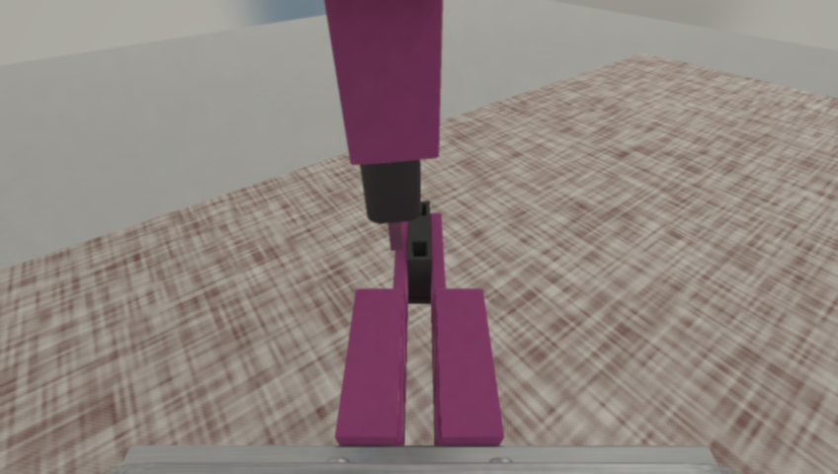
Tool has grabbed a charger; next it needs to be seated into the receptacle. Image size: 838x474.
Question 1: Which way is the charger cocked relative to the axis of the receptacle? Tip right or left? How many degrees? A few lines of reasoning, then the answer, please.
Tip at (393, 223)
20 mm back along its center line: (389, 176)
If it were straight, that would be at (390, 175)
The difference has a component of 0.9 px left
At about 3.11 px/mm, that's 0.9 / 3.11 = 0.3 mm
Its rear end leans asin(0.3 / 20) = 1° that way, so its tip points right
Answer: 1° right
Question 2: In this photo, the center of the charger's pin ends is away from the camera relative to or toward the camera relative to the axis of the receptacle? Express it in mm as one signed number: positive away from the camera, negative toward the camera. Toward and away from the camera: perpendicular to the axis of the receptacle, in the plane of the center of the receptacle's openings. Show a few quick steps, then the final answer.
Tip at (393, 223), receptacle at (419, 227)
Gap along the axis ≈ 0.6 mm
Pushed straight in, it lands at (393, 225)
Its miss has a component of 3.4 px away from the camera
Scale that way ≈ 1.77 px/mm
Offset = 3.4 / 1.77 = 1.9 mm
Answer: 1.9
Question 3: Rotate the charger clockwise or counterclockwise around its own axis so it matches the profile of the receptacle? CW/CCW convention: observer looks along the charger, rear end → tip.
Clockwise
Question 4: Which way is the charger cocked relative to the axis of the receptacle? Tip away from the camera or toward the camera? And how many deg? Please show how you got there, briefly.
If it were straight, the charger would be seen about 51° from end-on
It's seen about 49° from end-on
Its rear end leans 51 - 49 = 2° toward the camera, so its tip points away from the camera
Answer: 2° away
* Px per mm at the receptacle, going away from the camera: 1.8
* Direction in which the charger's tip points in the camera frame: [0.01, 0.73, 0.69]
